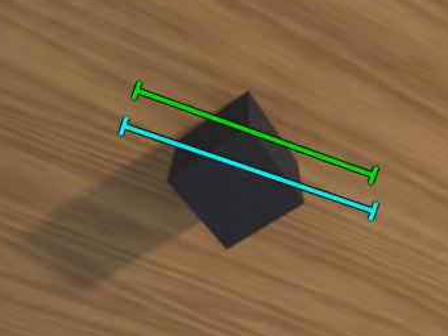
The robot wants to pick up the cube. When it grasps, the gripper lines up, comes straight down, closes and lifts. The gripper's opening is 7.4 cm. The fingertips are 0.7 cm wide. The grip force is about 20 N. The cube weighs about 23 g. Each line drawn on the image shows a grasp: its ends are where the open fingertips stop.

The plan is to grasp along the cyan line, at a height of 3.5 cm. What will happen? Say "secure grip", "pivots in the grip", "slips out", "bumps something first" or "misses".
misses
